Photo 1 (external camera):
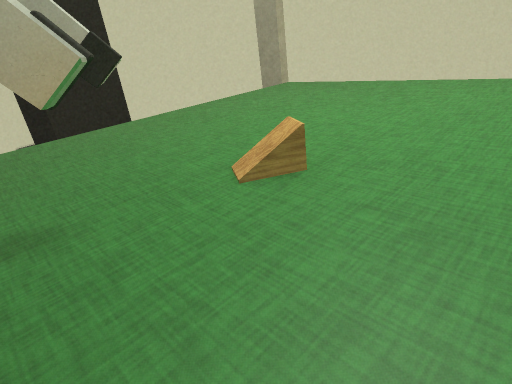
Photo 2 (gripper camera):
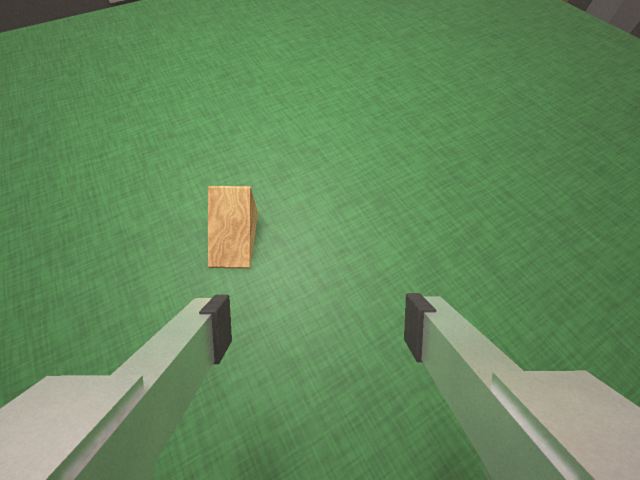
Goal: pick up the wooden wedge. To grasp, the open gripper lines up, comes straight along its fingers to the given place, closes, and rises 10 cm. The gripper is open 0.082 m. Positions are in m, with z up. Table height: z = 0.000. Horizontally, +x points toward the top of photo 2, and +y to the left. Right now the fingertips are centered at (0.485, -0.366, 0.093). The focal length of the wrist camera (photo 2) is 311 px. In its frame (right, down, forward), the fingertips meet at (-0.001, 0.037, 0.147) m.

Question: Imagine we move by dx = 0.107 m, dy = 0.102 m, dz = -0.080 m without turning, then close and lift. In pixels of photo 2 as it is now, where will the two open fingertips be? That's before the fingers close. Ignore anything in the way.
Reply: (153, 222) and (248, 221)

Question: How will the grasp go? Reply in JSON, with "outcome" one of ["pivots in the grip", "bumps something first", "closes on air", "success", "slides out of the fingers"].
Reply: {"outcome": "bumps something first"}
